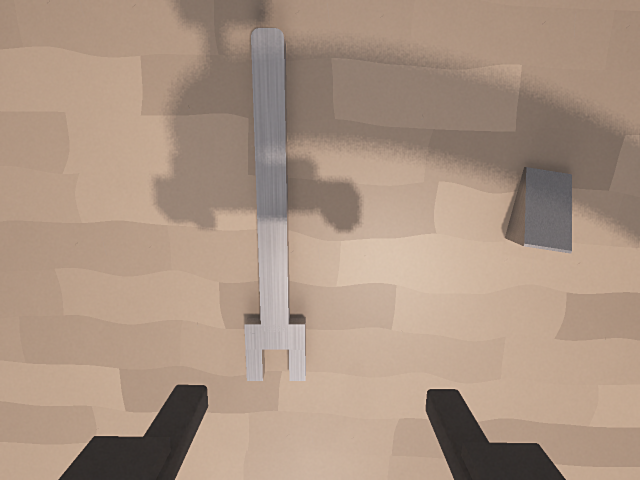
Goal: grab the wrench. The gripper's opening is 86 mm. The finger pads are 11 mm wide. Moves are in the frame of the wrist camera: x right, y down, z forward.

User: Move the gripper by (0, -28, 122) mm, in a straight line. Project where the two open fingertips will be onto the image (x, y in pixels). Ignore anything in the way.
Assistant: (260, 286) and (377, 288)

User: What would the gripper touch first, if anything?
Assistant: Nothing
